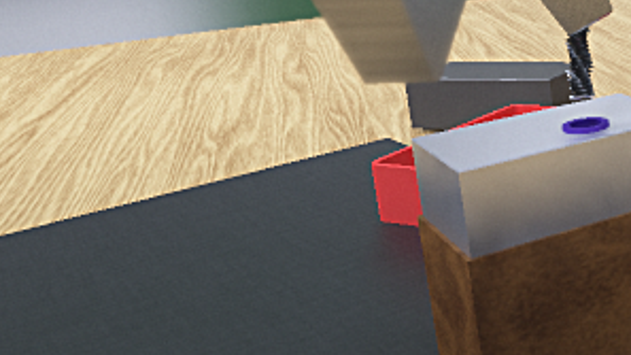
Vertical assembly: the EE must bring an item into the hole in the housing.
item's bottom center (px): [582, 97]
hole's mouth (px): [585, 123]
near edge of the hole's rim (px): [586, 127]
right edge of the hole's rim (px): [601, 121]
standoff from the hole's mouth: 7.7 mm
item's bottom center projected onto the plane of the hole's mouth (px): [585, 122]
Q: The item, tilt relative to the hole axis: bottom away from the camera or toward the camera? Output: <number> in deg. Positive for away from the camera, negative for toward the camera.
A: -9.9
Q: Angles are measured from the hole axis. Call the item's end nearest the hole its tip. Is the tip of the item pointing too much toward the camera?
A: Yes
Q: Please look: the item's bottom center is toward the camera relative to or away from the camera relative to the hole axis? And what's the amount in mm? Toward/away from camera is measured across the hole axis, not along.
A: Can't tell exactly from this view: probably between 4.0 mm toward and 7.0 mm away. I'd look again from closer, or from another side.
